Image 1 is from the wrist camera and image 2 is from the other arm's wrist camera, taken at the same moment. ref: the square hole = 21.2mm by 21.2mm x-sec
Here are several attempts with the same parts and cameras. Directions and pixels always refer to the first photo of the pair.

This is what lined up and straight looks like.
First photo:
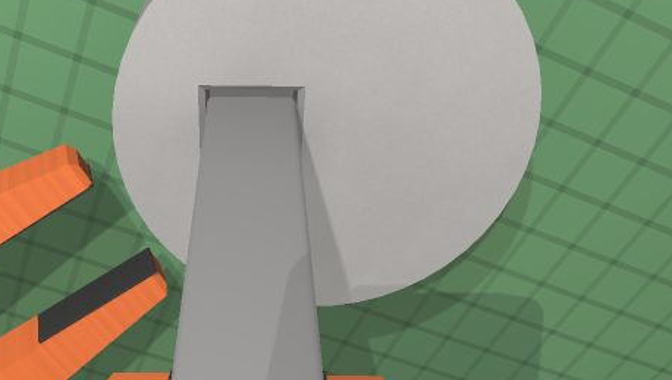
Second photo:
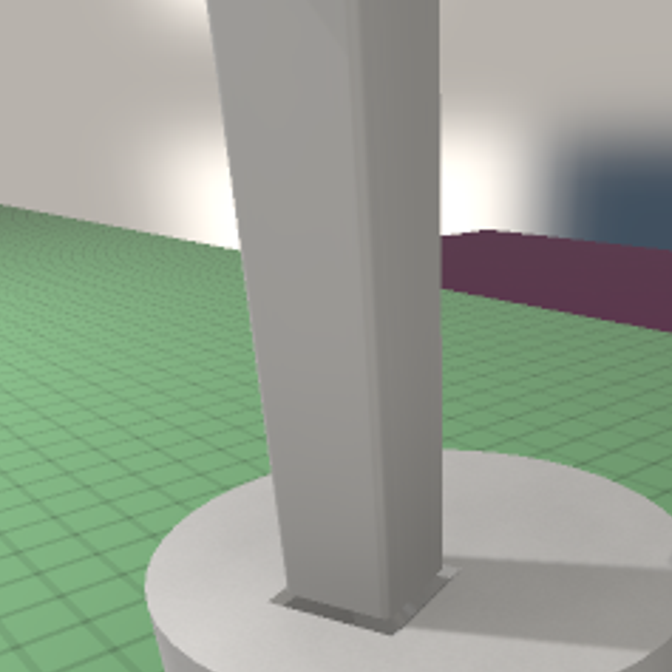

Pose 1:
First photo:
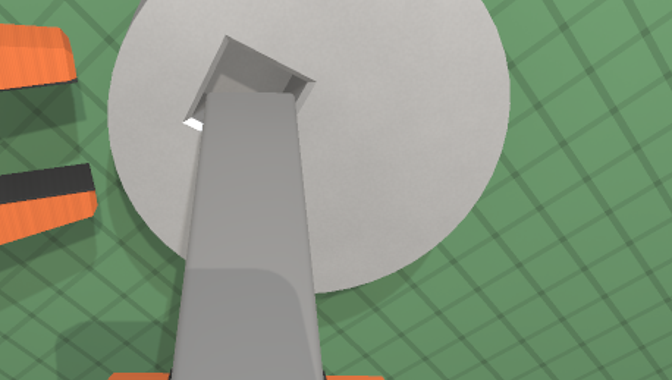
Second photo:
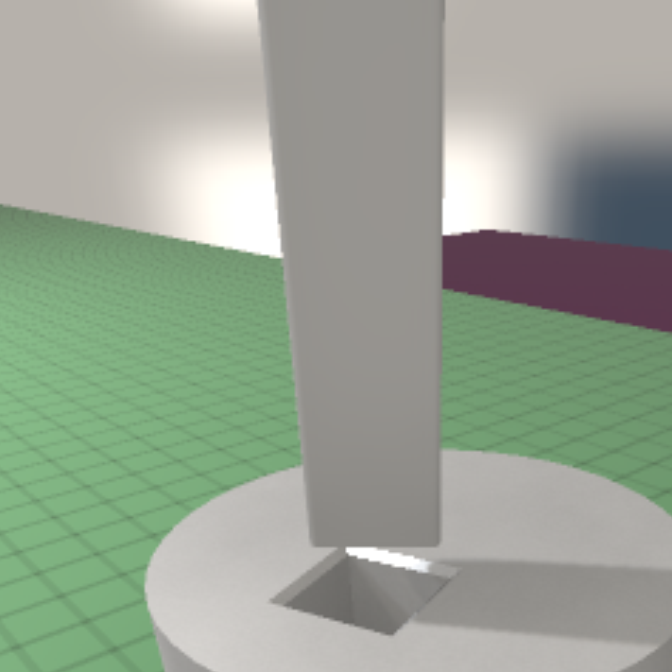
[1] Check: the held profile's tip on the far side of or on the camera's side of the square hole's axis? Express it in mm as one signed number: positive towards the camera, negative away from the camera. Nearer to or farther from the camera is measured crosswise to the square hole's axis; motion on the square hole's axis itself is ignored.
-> -2.5
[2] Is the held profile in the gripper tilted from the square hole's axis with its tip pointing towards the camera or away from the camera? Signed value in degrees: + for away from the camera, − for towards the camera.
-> -1
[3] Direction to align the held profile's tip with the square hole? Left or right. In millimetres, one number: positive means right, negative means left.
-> -0.5
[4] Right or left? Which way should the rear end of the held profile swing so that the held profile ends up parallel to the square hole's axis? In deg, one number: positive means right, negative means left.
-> 0
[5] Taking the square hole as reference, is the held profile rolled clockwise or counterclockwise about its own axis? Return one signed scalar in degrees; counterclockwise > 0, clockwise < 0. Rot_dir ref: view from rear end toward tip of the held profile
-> 27

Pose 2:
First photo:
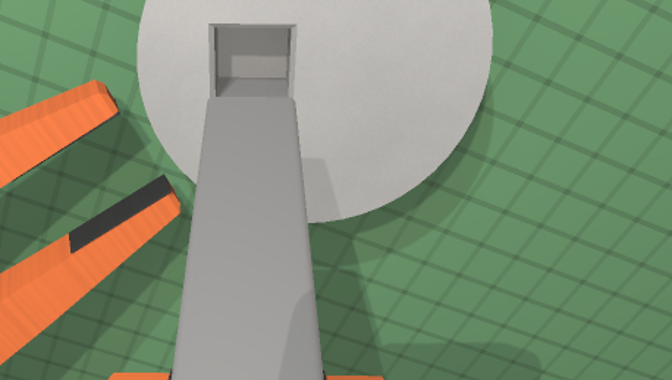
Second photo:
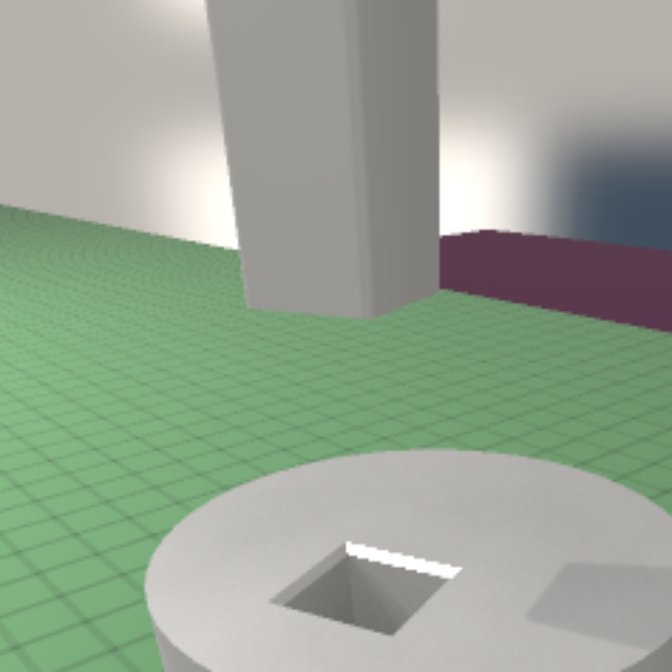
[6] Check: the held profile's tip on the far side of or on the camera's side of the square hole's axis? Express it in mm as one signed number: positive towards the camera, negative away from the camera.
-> 0.2
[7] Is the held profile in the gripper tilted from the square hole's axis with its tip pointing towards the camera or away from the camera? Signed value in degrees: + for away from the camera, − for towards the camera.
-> 0
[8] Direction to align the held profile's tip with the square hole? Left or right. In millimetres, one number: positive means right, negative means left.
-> 0.0
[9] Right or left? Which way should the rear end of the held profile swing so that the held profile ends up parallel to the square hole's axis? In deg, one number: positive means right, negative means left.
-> 0
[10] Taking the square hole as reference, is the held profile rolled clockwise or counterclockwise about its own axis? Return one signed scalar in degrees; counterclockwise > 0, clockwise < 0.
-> 0
